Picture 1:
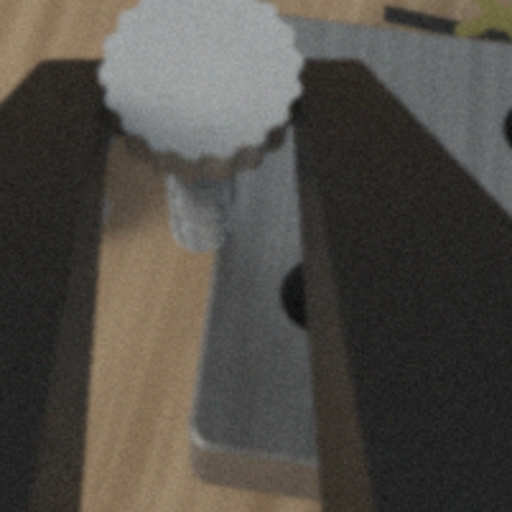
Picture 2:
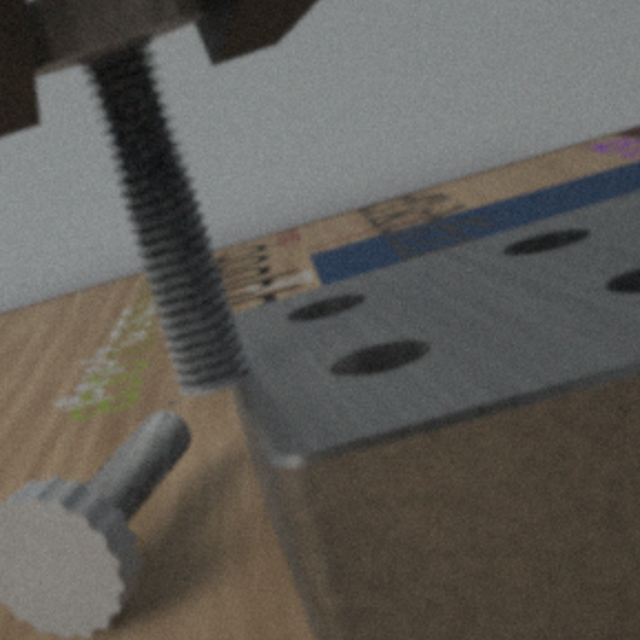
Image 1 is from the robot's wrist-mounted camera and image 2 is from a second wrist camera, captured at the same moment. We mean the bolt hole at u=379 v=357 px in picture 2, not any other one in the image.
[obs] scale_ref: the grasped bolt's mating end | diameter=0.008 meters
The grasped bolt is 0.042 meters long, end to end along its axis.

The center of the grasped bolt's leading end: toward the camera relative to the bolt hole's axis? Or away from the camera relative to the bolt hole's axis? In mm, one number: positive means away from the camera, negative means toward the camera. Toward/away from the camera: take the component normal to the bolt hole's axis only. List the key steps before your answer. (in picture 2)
Picture 2: tip at [215, 383], bolt hole at [379, 357]
Picture 1: tip at [201, 224], bolt hole at [319, 295]
Let g be the gap along the axis, d the offset away from picture 2's camera, and s the offset to the right in picture 2
s ≈ -16.3 mm
In picture 2 it looks 1.4 mm out along the axis: 0.96 g + 0.29 d + 0.02 s = 1.4
In picture 1 it looks 3.8 mm out along the axis: 0.31 g + 0.95 d + 0.09 s = 3.8
Solving: g = 0.1 mm, d = 5.5 mm
=> 5.5
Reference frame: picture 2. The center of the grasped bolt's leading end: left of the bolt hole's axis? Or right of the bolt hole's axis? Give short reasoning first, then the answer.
Tip at [215, 383], bolt hole at [379, 357]
Gap along the axis ≈ 0.2 mm
Pushed straight in, it lands at [216, 385]
Its miss has a component of 164.7 px left
Scale that way ≈ 10.11 px/mm
Offset = 164.7 / 10.11 = 16.3 mm
=> left
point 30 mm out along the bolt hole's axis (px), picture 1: [347, 206]
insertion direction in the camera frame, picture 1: [0.00, 0.45, 0.89]
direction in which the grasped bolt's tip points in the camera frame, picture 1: [0.00, 0.45, 0.89]
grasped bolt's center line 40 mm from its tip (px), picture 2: [102, 7]
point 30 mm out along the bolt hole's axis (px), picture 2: [299, 52]
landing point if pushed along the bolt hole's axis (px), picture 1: [201, 224]
